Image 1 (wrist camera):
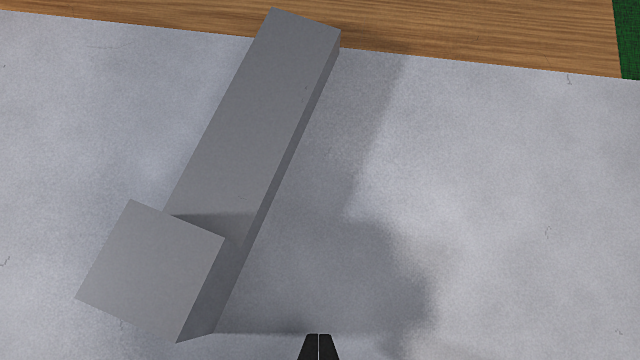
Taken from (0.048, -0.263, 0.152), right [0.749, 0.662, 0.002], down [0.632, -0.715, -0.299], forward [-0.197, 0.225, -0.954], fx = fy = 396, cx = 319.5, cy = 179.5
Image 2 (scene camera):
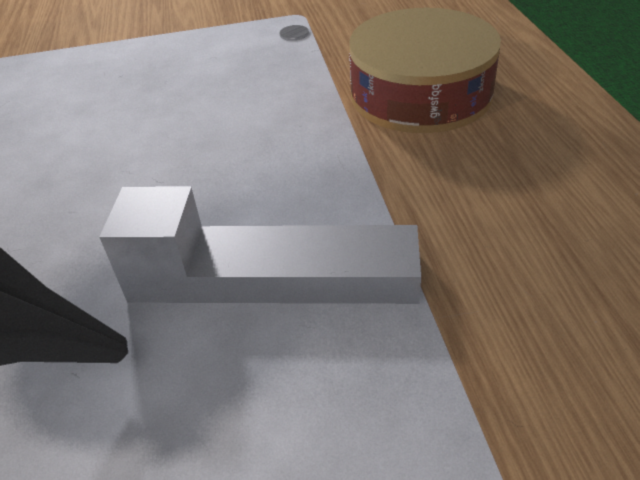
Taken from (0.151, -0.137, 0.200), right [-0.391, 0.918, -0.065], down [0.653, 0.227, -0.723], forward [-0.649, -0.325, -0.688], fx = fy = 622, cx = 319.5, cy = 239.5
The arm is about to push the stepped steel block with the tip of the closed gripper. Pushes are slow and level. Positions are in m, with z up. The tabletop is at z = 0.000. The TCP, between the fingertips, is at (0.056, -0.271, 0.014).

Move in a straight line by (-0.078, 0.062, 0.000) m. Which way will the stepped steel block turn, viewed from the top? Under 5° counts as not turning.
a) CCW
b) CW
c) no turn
a

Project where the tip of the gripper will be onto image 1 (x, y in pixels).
(274, 75)

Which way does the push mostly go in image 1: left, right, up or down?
up

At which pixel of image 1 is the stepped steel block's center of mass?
(227, 181)

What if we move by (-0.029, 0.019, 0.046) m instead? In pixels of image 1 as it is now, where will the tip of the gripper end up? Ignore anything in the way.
(278, 206)

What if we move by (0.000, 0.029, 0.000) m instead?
(374, 272)
